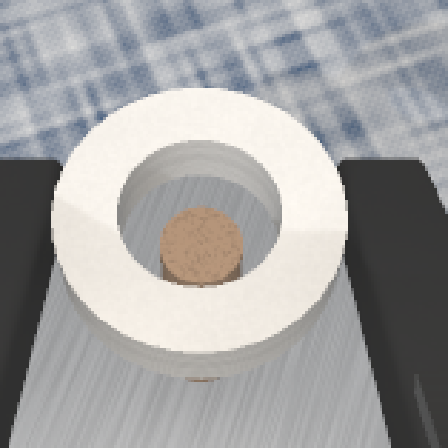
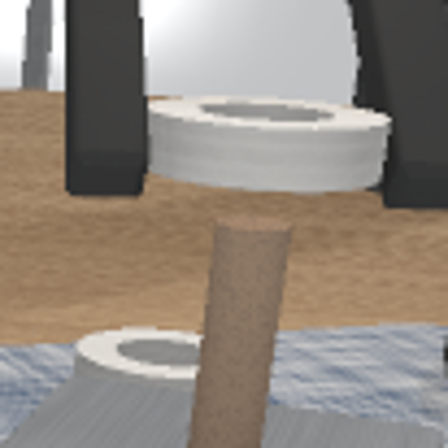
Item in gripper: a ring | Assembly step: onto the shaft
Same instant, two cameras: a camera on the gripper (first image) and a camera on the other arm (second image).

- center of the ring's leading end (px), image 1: x=199, y=243
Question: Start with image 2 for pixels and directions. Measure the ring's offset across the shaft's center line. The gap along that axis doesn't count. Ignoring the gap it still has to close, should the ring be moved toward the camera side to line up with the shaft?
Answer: Yes
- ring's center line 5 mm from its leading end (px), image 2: x=261, y=141
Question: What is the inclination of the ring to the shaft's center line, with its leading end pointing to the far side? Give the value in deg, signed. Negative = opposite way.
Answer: 0
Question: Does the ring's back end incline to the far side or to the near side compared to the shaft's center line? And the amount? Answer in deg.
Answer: 0°
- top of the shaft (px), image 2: x=254, y=223
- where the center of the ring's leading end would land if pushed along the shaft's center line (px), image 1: x=199, y=267
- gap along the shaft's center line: 8 mm
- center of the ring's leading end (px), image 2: x=257, y=171
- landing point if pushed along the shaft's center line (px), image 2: x=251, y=219
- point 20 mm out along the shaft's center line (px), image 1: x=201, y=179
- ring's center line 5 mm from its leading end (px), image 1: x=199, y=227
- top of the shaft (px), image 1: x=201, y=244
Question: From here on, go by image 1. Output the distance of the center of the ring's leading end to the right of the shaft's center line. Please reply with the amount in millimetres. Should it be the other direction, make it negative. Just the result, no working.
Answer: 0
